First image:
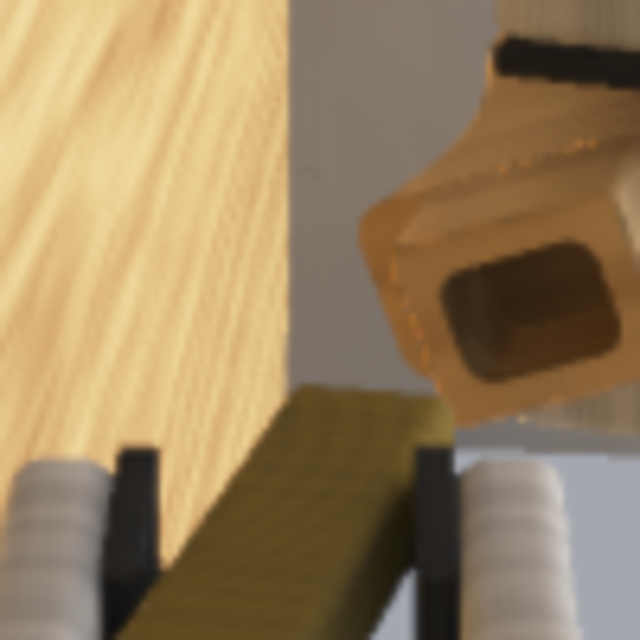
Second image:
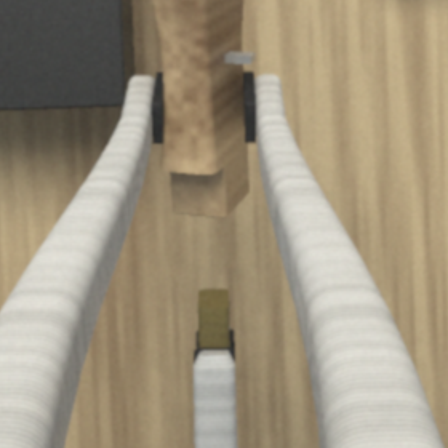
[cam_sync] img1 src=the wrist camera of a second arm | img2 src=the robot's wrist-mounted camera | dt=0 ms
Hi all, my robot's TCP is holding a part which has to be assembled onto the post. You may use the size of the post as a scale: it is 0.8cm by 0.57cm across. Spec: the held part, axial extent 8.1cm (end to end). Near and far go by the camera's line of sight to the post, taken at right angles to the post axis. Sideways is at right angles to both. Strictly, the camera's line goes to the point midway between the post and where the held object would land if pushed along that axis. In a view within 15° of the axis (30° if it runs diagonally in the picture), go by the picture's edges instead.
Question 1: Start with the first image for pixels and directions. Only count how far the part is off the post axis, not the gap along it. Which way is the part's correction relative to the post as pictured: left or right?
Left
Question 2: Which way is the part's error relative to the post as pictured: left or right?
Right
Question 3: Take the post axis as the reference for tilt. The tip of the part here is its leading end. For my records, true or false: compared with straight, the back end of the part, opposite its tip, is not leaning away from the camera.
True
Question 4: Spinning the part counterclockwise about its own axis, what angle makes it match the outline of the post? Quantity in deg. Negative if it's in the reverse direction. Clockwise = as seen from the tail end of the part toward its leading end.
+21
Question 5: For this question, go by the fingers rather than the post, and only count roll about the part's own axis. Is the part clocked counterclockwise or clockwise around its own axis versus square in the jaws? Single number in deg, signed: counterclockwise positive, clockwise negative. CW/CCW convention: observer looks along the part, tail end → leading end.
-21
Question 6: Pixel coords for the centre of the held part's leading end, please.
x=530, y=313
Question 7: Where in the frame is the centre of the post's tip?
x=369, y=447
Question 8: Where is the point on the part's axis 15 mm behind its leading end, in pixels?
x=589, y=214
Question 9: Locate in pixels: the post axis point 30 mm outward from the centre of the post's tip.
x=497, y=243
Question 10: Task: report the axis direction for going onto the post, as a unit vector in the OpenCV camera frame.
[-0.23, 0.39, -0.89]
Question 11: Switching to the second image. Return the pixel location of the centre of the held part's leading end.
x=211, y=202
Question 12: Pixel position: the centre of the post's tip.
x=213, y=298
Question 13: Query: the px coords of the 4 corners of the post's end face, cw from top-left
x=198, y=289, x=228, y=288, x=229, y=308, x=197, y=308
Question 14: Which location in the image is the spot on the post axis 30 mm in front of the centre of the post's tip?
x=209, y=143
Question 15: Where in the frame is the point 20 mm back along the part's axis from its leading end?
x=205, y=93
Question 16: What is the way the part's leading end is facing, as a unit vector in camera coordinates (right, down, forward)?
[0.04, 0.96, 0.26]
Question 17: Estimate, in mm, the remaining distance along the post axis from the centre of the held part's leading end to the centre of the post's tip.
20.2 mm
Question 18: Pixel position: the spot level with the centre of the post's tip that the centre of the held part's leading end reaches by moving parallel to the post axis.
x=214, y=307
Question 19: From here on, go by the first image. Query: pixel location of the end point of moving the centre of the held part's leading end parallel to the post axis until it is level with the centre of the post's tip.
x=446, y=457
